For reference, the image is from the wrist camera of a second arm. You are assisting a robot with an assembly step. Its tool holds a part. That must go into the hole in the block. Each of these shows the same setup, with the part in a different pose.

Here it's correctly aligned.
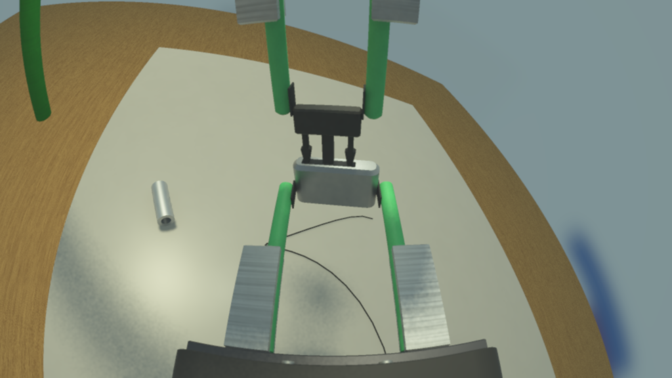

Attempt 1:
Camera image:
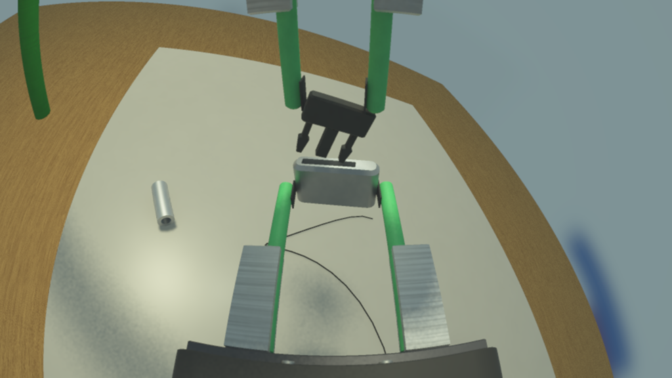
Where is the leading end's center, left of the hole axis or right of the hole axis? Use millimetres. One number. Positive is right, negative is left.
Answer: -4.5
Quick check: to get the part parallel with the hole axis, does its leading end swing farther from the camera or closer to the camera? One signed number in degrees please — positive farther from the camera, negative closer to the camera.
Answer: -2
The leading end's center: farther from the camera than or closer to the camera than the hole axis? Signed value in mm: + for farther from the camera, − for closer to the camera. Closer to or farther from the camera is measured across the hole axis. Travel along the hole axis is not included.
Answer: -1.9
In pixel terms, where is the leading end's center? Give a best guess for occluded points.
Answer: (320, 154)
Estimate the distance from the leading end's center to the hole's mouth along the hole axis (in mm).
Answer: 7.2 mm

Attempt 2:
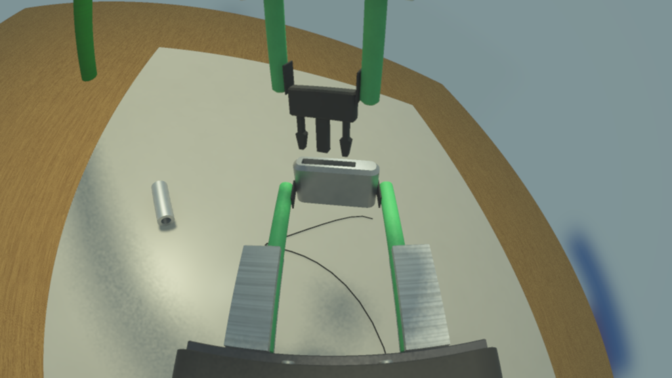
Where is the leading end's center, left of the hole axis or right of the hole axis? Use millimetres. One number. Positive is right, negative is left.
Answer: -2.5
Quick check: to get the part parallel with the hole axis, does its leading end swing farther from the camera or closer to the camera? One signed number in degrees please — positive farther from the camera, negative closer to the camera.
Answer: 7
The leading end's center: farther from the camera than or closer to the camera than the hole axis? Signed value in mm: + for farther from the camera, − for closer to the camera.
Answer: -4.9
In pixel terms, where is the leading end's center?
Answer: (323, 151)
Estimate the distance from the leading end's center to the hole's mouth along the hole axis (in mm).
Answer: 11.9 mm
